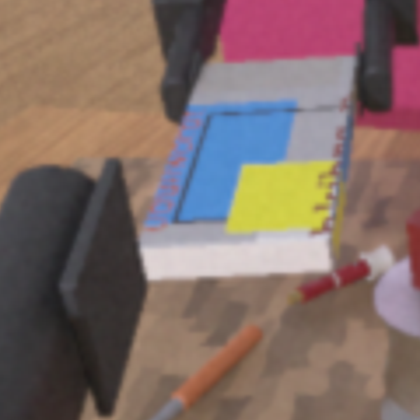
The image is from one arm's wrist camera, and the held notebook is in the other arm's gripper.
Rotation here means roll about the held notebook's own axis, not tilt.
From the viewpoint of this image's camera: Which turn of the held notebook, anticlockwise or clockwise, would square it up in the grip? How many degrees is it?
2 degrees clockwise
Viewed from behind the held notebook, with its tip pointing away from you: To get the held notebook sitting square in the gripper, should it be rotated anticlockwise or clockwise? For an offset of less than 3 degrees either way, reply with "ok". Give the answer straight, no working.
ok
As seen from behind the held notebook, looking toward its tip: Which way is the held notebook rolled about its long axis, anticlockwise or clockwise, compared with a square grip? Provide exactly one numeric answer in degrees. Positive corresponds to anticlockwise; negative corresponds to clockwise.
-2
